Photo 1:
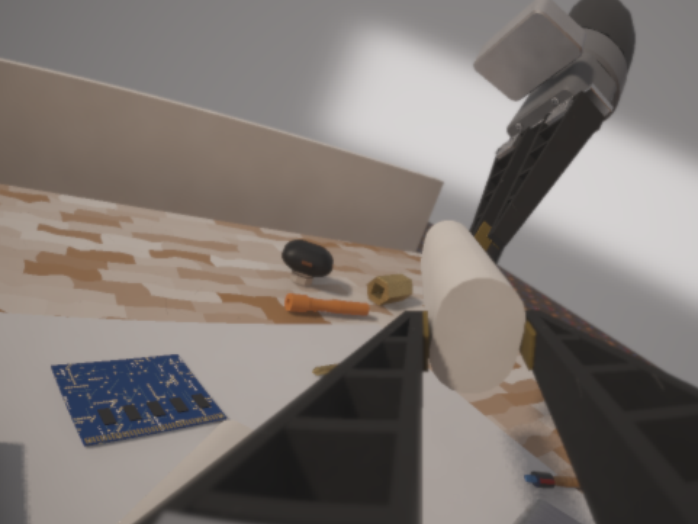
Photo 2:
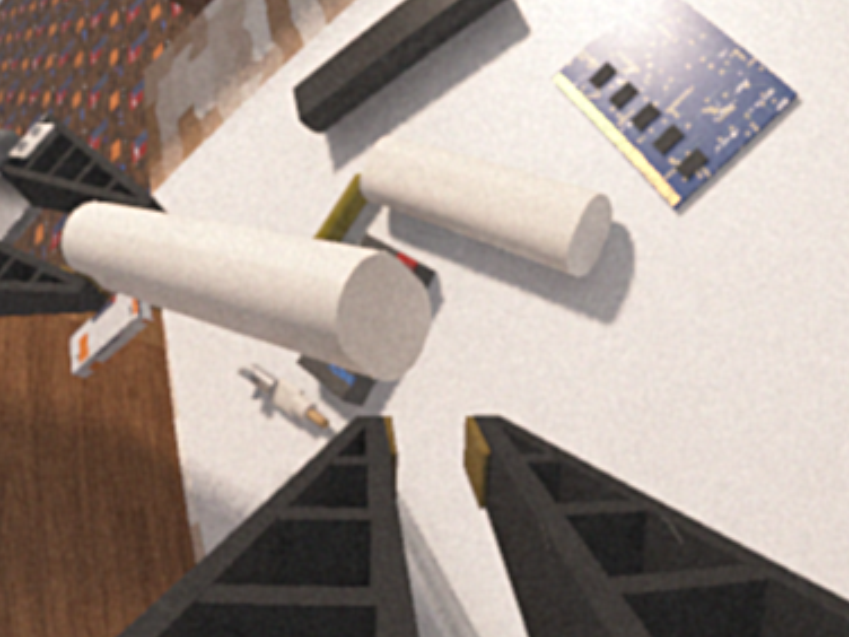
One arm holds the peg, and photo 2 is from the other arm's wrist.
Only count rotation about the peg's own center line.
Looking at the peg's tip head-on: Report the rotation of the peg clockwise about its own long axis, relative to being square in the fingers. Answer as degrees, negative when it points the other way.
-10.9
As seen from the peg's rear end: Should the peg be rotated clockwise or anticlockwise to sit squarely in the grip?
Anticlockwise
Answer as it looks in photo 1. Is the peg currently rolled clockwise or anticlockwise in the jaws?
Clockwise
